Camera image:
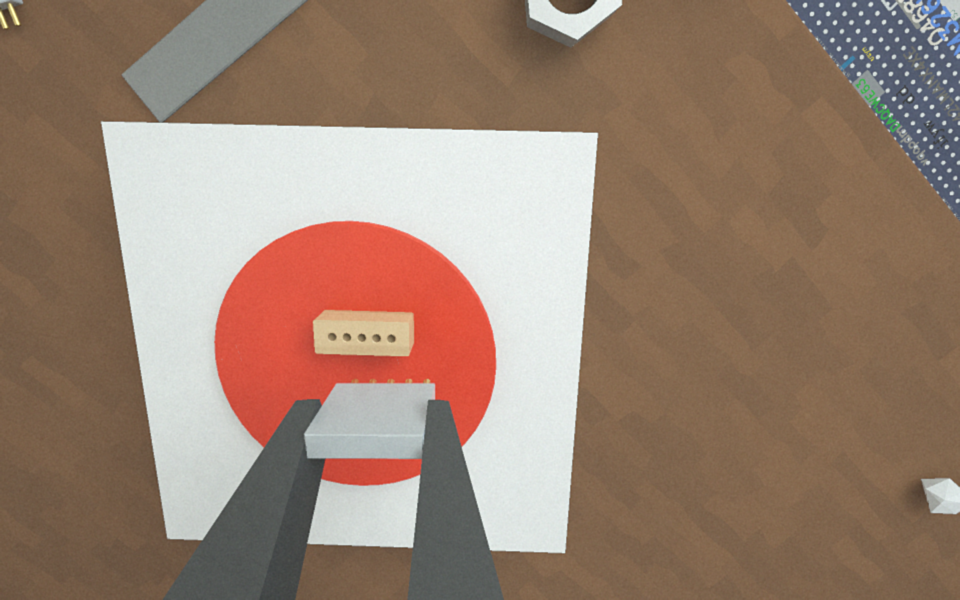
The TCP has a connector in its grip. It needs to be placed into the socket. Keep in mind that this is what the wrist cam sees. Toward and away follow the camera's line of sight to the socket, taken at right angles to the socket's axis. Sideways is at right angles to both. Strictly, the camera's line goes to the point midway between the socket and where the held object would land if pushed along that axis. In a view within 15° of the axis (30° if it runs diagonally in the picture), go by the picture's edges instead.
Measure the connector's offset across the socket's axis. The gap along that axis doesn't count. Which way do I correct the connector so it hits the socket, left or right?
left
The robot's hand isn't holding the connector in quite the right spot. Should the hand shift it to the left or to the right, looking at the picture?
It should shift it to the left.
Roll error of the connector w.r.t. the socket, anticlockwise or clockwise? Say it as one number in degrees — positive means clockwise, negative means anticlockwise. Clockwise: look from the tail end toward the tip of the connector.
-1
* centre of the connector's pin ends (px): (391, 381)
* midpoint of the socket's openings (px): (361, 338)
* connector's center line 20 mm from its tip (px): (377, 415)
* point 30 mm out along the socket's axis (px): (337, 373)
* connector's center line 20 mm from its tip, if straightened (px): (376, 415)
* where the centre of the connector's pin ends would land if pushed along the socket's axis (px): (408, 342)
